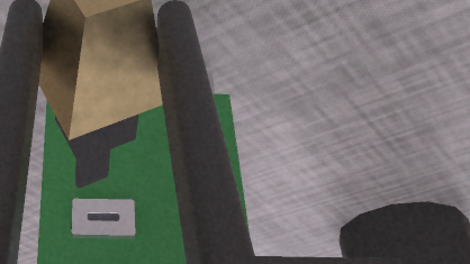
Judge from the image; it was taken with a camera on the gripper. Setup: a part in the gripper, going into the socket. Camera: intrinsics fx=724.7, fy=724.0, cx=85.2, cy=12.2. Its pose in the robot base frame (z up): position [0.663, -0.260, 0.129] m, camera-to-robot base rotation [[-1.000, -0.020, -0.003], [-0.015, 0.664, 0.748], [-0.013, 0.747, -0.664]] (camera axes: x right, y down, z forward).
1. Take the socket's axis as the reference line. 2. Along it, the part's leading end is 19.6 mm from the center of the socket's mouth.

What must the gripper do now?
Tilt the part's rear end 2.9° to the near side, pivoting on its leading end. Twist it 26.0° clockwise, as seen from its rear end. Move the part 2.9 mm right and 1.8 mm to the far side. Then slide it straight in.
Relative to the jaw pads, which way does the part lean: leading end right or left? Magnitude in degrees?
left, 0.9°
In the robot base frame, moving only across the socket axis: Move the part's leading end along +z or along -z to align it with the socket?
-z
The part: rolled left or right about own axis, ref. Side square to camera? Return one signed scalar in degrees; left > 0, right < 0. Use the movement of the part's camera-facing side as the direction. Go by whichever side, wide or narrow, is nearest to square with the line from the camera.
-28.7
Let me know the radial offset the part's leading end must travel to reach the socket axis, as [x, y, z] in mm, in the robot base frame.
[-3.0, 0.0, -1.7]
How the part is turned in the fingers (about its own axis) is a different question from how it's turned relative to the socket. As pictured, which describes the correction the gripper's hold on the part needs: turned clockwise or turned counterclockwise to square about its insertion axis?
It needs to be turned clockwise.
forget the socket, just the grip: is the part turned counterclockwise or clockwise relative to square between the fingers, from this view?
counterclockwise
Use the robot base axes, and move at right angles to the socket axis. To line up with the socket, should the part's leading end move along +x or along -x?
-x
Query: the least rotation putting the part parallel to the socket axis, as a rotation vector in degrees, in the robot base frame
[-3, 0, 1]
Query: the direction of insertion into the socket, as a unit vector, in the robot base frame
[0.00, 1.00, 0.00]
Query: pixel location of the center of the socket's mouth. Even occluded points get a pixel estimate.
(103,216)
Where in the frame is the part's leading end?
(91,179)
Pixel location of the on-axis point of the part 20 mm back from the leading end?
(95,120)
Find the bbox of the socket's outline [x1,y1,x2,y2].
[87, 212, 119, 220]
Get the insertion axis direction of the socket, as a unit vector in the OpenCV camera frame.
[-0.02, 0.66, 0.75]
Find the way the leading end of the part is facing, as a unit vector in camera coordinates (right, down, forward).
[-0.03, 0.70, 0.71]
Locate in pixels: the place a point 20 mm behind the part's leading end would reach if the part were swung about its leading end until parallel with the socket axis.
(94,124)
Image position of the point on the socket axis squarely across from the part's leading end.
(106,172)
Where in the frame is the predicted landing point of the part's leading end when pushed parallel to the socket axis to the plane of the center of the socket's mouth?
(89,223)
